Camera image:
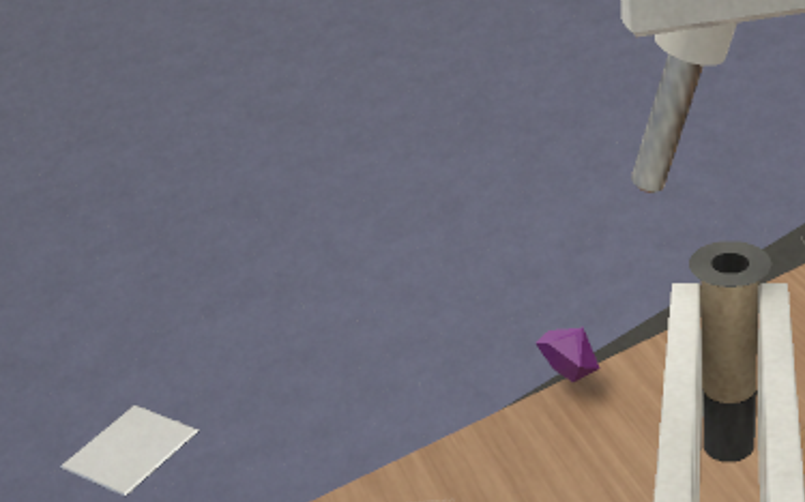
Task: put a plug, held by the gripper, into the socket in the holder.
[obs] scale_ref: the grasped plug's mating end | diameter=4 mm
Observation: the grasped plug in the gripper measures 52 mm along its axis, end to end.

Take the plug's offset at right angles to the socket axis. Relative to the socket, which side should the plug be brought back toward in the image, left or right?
Right
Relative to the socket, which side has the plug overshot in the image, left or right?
Left
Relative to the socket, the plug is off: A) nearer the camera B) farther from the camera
B
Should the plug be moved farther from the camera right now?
No
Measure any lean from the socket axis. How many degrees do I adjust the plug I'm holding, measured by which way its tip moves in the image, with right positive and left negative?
17.3°
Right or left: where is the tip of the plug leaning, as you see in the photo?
left
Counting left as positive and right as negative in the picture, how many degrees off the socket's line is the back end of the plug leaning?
-17.3°
